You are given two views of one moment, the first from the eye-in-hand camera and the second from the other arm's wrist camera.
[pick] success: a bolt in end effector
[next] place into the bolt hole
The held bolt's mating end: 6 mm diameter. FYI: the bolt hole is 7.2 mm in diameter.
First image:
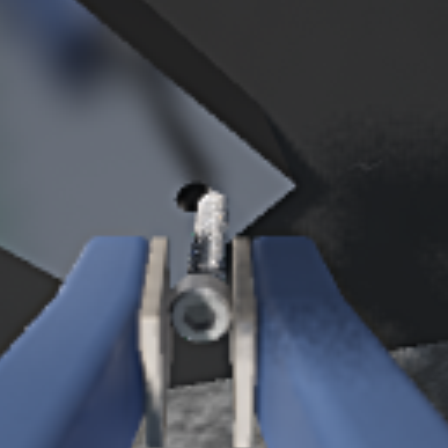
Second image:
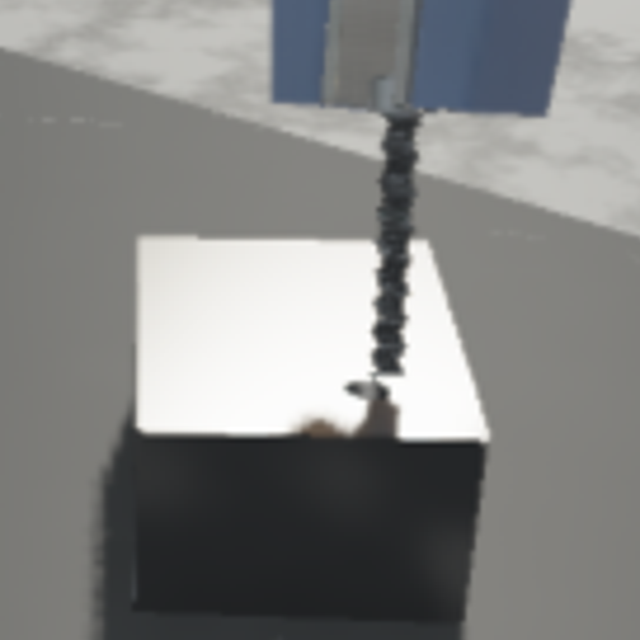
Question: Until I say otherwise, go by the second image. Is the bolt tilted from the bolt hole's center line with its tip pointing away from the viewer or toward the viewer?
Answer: toward
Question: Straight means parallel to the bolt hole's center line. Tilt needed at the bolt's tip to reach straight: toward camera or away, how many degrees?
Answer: Away, 22°
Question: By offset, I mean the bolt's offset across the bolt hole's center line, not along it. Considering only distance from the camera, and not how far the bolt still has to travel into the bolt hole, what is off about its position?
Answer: It is too close to the camera
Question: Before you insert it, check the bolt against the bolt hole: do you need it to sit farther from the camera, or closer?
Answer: Farther
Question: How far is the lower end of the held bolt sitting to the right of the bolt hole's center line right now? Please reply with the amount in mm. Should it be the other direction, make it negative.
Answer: 2.5
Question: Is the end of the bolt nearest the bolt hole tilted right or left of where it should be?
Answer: right
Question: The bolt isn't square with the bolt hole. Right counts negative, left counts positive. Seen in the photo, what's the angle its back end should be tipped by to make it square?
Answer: -2°
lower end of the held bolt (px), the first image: (213, 206)
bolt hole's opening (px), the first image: (194, 197)
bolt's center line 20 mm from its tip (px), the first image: (208, 253)
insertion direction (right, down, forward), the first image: [-0.20, -0.70, 0.68]
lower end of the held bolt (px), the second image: (386, 377)
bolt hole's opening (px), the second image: (366, 389)
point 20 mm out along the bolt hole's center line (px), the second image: (379, 257)
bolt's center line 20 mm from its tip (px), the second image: (395, 232)
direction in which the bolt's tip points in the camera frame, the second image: [-0.03, 0.99, 0.13]
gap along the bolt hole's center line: 3.1 mm
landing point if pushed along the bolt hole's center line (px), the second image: (384, 397)
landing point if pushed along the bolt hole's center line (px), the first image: (210, 196)
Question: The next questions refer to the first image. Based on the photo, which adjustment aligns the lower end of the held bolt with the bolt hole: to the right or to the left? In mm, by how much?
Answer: 3.1 mm left
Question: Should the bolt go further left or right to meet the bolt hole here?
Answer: left
